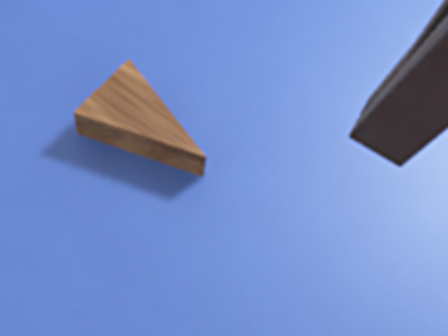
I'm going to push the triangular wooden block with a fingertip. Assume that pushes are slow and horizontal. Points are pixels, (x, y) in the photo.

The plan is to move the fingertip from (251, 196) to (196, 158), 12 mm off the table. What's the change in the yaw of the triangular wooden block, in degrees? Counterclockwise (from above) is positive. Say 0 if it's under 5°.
0
